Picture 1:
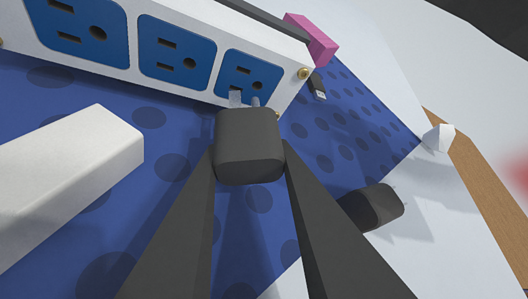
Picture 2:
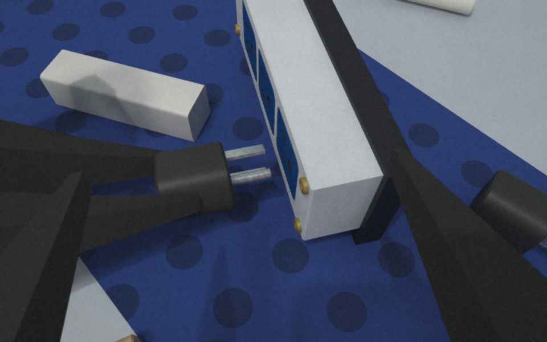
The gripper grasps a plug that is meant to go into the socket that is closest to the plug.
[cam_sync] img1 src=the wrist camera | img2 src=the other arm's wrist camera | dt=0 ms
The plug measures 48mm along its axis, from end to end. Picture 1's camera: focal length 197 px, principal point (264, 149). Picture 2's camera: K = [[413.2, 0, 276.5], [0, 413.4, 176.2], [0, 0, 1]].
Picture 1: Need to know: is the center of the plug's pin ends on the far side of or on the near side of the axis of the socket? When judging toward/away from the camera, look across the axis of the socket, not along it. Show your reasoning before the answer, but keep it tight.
Picture 1: tip at (244, 99), socket at (247, 82)
Picture 2: tip at (268, 166), socket at (286, 155)
Let g be the gap along the axis, d the offset away from picture 1's camera, and s the offset to the right in picture 1
s ≈ -2.7 mm
In picture 1 it looks 9.2 mm out along the axis: 0.58 g + 0.82 d + 0.02 s = 9.2
In picture 2 it looks 8.9 mm out along the axis: 0.98 g + 0.1 d - 0.16 s = 8.9
Solving: g = 8.1 mm, d = 5.6 mm
Final answer: far side
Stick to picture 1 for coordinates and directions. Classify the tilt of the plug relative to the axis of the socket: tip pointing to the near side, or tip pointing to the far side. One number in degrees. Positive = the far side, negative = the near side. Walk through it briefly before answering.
Tip at (244, 99)
30 mm back along its center line: (247, 140)
If it were straight, that would be at (247, 140)
The difference has a component of 0.1 px to the far side
At about 1.29 px/mm, that's 0.1 / 1.29 = 0.1 mm
Its back end leans asin(0.1 / 30) = 0° that way
Final answer: 0
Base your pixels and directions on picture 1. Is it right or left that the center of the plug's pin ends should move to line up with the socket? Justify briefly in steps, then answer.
Tip at (244, 99), socket at (247, 82)
Gap along the axis ≈ 8.1 mm
Pushed straight in, it lands at (244, 91)
Its miss has a component of 4.5 px left
Scale that way ≈ 1.7 px/mm
Offset = 4.5 / 1.7 = 2.6 mm
Final answer: right
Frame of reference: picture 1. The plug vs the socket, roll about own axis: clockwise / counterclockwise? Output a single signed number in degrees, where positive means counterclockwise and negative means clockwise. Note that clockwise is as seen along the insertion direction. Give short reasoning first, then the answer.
Across its tip, its midline runs from (230, 100) to (258, 99)
Matched to the socket, that would run from (231, 95) to (257, 103)
So it's rolled about 24° counterclockwise
Final answer: 24
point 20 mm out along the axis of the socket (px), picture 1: (250, 106)
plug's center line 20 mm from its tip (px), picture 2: (224, 174)
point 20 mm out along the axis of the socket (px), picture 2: (242, 163)
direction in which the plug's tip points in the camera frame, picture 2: [0.97, -0.20, 0.15]
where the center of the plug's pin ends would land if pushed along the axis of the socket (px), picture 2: (285, 162)
